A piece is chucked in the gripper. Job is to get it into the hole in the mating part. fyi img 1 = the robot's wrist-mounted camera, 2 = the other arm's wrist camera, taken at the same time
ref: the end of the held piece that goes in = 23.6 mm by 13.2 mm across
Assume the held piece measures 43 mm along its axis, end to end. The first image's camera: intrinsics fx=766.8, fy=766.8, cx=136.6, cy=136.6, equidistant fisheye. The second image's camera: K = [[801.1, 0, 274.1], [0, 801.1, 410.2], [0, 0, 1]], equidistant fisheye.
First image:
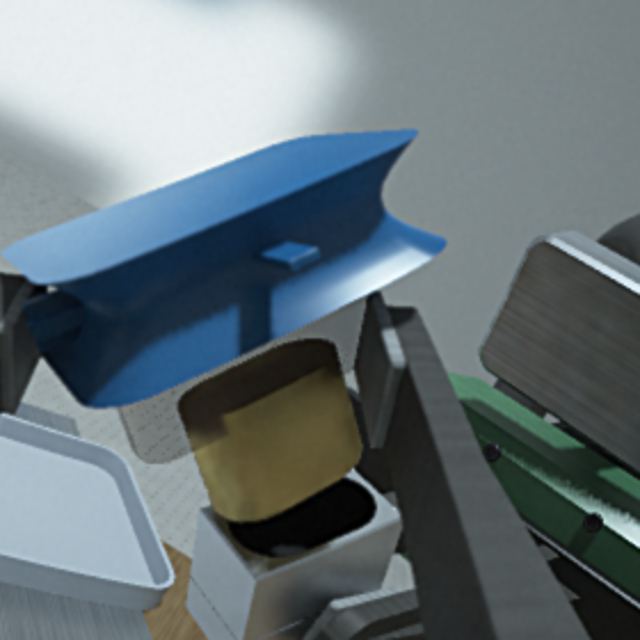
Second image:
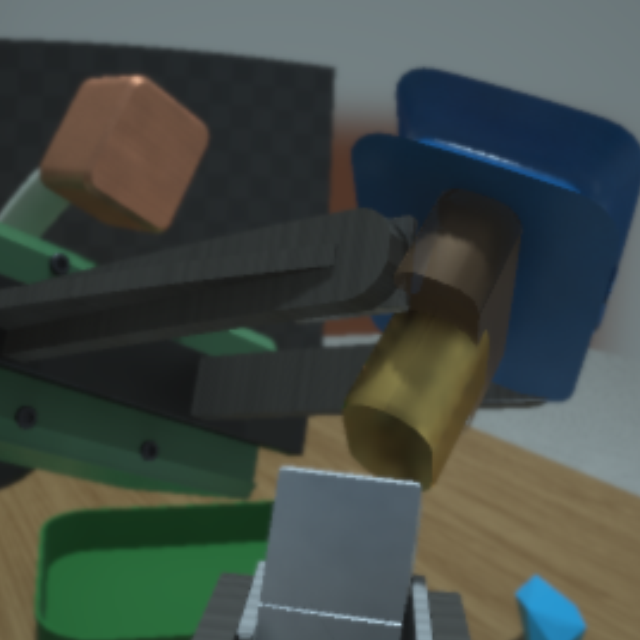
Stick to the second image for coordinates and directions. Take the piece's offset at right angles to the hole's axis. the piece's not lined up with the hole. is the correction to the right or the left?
to the left
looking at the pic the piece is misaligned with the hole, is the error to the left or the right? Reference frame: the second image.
to the right
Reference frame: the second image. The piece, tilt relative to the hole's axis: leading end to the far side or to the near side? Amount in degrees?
near side, 13°
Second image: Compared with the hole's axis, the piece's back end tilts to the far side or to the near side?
far side
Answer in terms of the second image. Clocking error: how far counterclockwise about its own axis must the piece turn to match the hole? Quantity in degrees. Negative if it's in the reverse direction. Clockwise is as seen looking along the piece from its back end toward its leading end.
4
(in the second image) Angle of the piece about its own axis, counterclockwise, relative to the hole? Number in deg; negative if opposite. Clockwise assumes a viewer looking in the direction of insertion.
-4
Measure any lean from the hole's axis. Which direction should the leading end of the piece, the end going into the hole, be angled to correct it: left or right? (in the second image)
right
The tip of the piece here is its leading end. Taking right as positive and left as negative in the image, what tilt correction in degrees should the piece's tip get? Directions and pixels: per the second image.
20°
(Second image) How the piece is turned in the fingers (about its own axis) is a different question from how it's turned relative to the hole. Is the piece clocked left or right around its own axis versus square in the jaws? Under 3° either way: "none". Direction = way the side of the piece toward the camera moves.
right
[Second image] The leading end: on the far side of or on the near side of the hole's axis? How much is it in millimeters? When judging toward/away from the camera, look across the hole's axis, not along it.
far side, 1.5 mm
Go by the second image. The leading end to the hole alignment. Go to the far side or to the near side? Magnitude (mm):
near side, 1.5 mm
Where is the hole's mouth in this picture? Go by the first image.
(304, 513)
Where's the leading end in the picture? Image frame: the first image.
(289, 479)
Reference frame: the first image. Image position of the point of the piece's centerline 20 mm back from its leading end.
(252, 358)
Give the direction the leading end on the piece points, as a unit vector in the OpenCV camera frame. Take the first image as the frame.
[0.31, 0.95, 0.07]
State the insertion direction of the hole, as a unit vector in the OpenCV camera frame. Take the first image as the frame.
[-0.04, 0.96, 0.27]
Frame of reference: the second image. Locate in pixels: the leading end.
(388, 451)
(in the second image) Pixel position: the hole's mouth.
(359, 487)
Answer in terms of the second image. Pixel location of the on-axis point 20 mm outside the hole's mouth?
(379, 336)
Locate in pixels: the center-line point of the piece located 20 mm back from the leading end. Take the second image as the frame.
(450, 332)
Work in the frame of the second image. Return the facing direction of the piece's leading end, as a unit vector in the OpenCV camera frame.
[-0.49, 0.81, -0.33]
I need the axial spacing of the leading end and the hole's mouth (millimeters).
5.3 mm
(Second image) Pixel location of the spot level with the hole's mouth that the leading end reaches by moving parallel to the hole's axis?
(382, 492)
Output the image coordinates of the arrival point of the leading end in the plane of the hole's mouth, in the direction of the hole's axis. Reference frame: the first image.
(283, 505)
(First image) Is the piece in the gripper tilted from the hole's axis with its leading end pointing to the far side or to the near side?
near side
